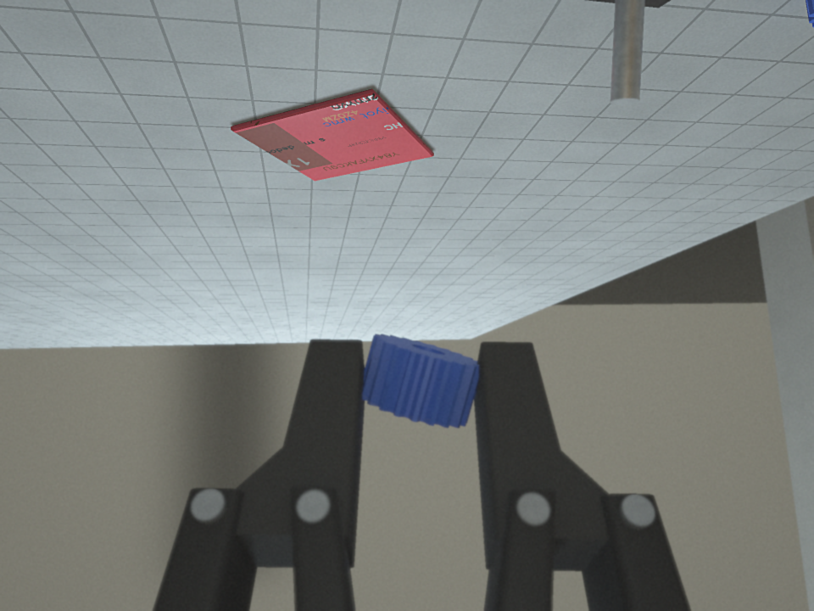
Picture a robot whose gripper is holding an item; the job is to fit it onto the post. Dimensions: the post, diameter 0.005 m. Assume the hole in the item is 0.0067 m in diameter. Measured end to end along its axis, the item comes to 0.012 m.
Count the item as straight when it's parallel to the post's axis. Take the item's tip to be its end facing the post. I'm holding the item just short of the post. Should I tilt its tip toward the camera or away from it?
Toward the camera.

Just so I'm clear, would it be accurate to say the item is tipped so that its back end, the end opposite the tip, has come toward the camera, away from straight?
Yes

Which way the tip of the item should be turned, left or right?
It should be turned to the left.

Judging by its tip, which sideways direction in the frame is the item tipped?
Right

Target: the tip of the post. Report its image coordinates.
x=624, y=101

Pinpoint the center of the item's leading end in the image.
x=428, y=349

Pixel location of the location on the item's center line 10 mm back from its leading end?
x=414, y=399

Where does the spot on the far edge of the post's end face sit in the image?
x=622, y=104

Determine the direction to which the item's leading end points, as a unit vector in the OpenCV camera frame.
[0.26, -0.96, -0.05]

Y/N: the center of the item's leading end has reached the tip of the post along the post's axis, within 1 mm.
No

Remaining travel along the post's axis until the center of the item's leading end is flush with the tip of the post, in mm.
46 mm

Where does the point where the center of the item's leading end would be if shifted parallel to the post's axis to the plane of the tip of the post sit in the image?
x=433, y=100

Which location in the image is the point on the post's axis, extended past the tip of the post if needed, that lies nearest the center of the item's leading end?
x=611, y=353

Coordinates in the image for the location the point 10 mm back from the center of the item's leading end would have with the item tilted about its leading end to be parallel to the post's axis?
x=427, y=400

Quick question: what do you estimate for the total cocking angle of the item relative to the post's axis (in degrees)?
15 degrees
